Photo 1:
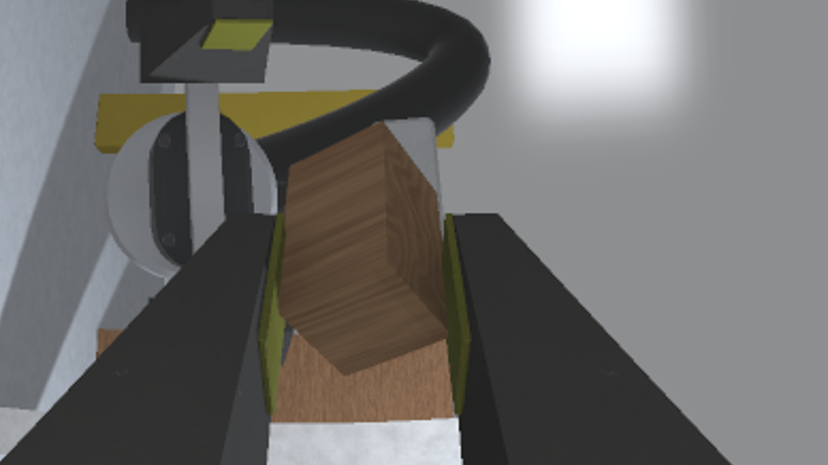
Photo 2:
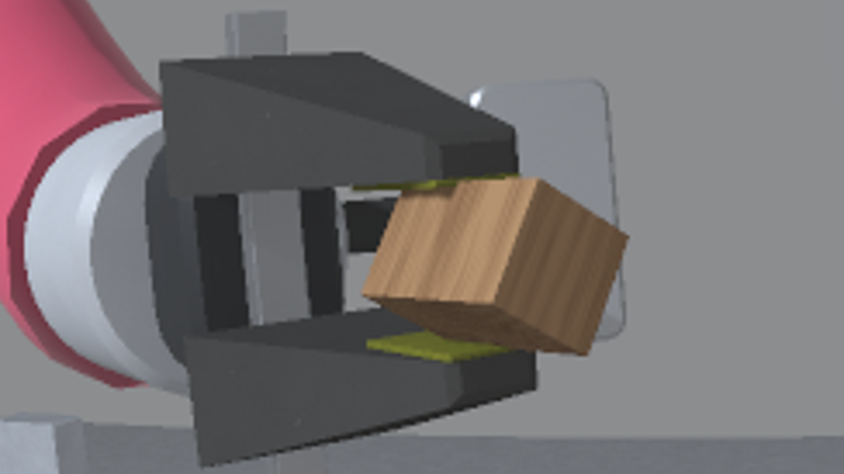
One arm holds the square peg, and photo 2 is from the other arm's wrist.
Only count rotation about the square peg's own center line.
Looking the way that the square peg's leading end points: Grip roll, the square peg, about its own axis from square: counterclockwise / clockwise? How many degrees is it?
Counterclockwise, 32°
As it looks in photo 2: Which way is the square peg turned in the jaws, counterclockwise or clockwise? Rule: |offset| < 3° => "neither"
Clockwise
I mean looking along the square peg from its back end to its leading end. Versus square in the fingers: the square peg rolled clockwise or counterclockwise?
Counterclockwise
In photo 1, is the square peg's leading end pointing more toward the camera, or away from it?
Away
